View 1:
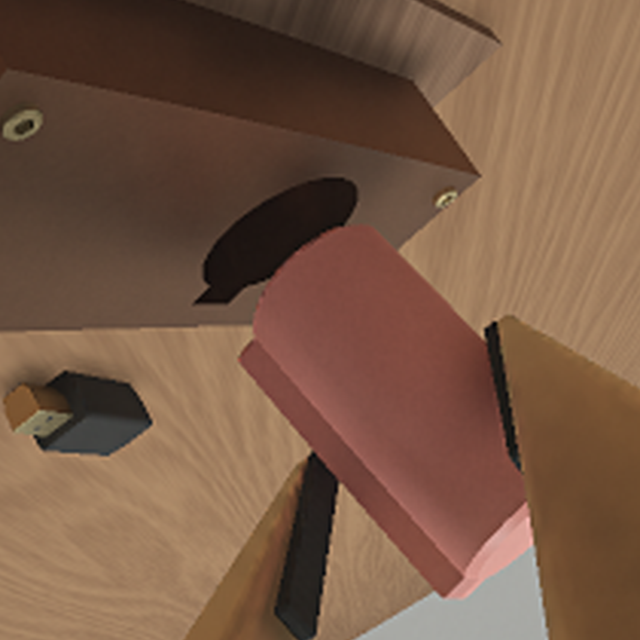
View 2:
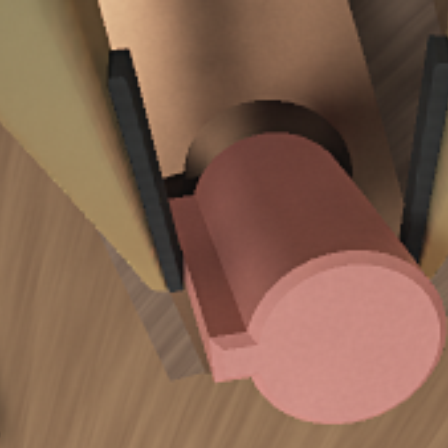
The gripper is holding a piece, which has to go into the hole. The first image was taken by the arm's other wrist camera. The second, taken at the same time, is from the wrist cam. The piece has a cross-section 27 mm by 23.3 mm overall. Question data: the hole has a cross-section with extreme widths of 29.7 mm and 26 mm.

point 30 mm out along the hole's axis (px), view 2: (269, 259)
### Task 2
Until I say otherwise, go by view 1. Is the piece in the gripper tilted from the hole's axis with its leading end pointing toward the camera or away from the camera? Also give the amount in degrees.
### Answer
away, 5.8°
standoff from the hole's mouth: 8.2 mm
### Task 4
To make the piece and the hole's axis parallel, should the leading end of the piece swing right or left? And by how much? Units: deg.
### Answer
right, 9.7°
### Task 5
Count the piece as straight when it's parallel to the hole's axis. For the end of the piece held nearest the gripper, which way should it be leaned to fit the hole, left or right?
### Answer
left
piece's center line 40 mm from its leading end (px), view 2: (335, 317)
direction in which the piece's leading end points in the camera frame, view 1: [-0.64, -0.68, 0.35]
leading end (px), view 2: (270, 200)
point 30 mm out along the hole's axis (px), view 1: (388, 408)
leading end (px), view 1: (313, 281)
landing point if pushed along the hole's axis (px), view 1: (285, 236)
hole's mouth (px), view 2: (268, 173)
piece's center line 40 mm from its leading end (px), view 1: (501, 485)
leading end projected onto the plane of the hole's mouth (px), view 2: (269, 179)
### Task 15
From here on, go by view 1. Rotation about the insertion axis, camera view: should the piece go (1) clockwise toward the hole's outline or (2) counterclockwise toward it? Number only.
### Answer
2
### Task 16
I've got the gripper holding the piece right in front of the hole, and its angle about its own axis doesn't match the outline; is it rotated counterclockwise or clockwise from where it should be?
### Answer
It's rotated 13.7° clockwise from where it should be.
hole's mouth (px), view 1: (281, 235)
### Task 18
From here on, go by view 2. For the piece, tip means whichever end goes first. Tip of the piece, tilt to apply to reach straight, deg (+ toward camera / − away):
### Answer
3.7°
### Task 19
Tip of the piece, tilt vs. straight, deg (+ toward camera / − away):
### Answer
-3.7°
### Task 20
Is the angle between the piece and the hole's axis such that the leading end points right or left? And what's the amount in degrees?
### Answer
left, 10.6°
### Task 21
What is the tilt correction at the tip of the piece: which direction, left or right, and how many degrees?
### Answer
Right, 10.6°
